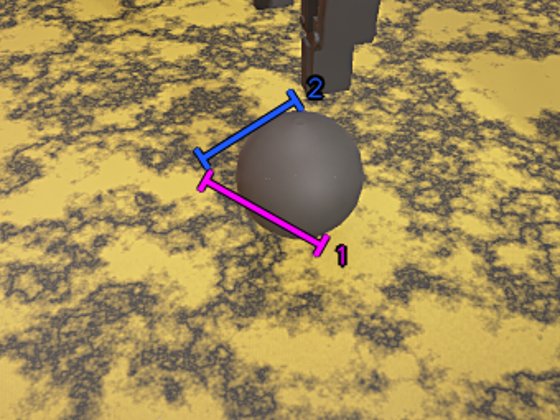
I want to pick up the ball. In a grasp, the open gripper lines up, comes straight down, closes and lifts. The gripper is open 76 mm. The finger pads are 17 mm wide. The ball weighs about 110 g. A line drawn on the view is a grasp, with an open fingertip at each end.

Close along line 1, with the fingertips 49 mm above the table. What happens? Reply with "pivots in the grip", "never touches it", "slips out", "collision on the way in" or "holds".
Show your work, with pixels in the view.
Open fingertips: (205, 180) and (321, 245)
Way in: clear.
Between the pads: nothing. They close 5 mm to the side of it.
Answer: never touches it
